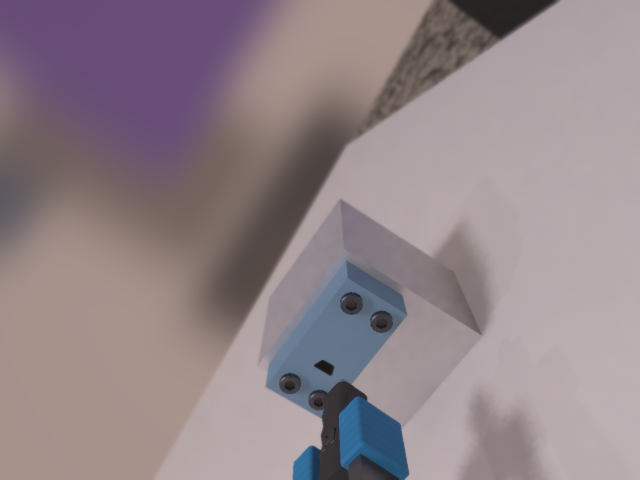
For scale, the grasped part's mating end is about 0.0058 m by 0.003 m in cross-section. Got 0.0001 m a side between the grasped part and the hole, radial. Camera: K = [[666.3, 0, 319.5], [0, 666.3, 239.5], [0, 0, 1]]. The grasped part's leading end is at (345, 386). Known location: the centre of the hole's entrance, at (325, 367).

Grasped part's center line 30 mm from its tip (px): (344, 472)
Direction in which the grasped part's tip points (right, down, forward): [0.04, -0.40, 0.91]
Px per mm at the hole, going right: 3.5

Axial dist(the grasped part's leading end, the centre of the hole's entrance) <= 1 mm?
No
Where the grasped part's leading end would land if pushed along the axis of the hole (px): (342, 338)
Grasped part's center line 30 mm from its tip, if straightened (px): (349, 467)
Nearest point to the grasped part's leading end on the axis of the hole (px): (325, 417)

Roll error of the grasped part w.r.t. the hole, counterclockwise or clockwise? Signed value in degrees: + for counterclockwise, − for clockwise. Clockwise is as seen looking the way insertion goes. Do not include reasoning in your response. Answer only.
-4

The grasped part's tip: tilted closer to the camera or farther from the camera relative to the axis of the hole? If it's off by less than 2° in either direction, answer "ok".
Closer

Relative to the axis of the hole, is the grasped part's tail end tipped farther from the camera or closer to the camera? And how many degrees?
Farther, 3°

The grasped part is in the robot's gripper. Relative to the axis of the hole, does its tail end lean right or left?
Left

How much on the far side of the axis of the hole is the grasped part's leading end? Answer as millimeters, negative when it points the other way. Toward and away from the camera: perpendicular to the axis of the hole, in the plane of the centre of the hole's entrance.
-9.4

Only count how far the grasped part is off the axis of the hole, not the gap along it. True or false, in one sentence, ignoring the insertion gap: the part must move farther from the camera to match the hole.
True, it must move farther from the camera.

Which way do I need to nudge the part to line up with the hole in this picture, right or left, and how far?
Left, 5.1 mm

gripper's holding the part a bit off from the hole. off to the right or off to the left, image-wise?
to the right
